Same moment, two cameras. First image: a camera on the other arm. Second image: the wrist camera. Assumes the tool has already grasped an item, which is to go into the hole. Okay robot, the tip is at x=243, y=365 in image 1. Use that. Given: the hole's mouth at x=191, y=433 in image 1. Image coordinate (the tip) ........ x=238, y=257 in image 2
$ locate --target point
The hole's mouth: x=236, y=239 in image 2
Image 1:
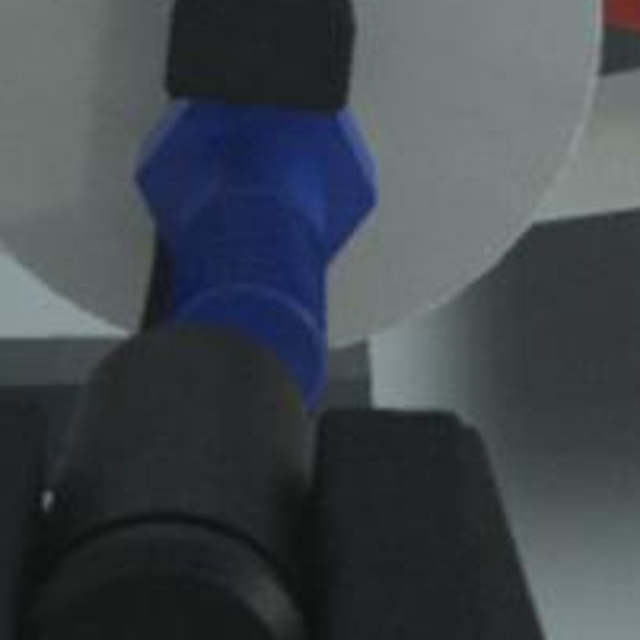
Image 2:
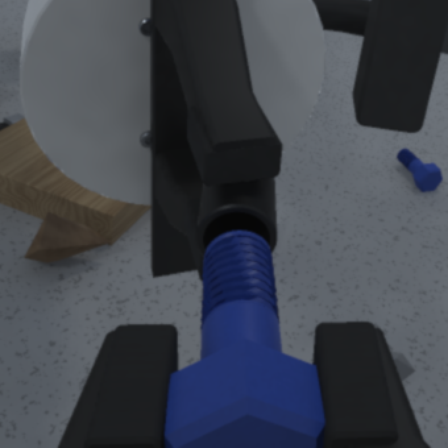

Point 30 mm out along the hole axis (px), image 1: x=214, y=240
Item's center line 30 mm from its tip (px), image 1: x=256, y=181
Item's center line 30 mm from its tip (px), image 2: x=243, y=412
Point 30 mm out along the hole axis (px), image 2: x=230, y=375
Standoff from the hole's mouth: 8.5 mm
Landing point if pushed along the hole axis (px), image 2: x=239, y=226
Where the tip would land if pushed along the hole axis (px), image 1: x=239, y=431
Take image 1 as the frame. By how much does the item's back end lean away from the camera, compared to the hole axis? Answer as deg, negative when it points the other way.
-3.1
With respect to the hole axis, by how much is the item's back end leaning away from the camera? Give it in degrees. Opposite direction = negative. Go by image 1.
-3.1
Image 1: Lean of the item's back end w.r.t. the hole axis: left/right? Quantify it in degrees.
Right, 0.1 degrees
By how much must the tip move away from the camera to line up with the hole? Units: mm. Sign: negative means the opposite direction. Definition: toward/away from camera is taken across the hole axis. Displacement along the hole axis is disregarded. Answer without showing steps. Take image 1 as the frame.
0.4
